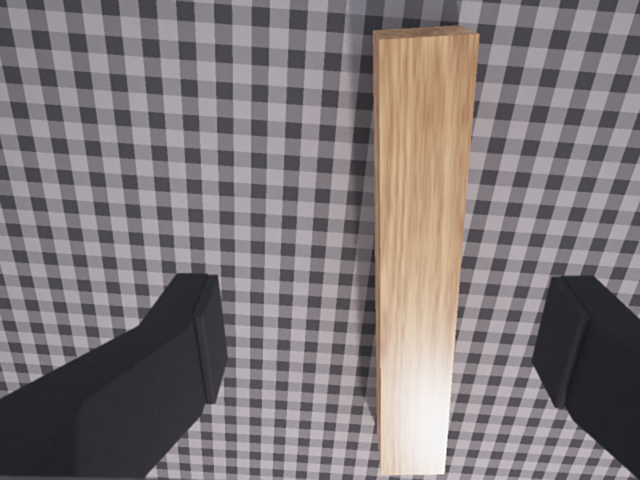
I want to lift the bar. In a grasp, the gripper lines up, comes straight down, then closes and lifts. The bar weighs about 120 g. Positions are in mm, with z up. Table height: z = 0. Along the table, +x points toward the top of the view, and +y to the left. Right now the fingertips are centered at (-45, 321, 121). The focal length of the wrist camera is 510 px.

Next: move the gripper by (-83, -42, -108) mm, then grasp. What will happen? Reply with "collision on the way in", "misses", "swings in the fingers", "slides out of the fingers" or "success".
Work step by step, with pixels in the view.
Open fingertips: (371, 325) and (512, 327)
Their height above the table: 13 mm
Way in: clear.
The fingers overlap it by 17 mm from their tips.
Width at the pads: 34 mm
Once gripped, the pads press on it head-on.
Weight: about 120 g
Center of mass: (413, 286), 24 mm horizontally from the middle of where it's gripped
The pads can hold that.
Answer: success
